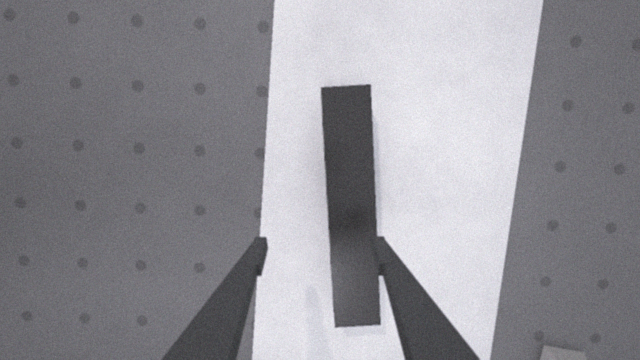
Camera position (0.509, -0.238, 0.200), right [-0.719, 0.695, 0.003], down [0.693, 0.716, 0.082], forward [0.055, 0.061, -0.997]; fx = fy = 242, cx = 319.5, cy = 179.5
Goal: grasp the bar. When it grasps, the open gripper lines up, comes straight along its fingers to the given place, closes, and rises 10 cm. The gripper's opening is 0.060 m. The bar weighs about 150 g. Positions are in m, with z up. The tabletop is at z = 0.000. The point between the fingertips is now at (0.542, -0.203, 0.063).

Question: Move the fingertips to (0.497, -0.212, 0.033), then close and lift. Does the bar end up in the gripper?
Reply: No.

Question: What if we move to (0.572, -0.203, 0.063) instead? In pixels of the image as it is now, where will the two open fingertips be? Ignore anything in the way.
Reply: (231, 277) and (334, 276)

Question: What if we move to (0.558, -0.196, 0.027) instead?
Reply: (270, 247) and (351, 247)

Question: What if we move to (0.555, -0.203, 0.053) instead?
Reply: (256, 251) and (352, 251)

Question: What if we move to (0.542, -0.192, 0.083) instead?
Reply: (275, 272) and (395, 271)
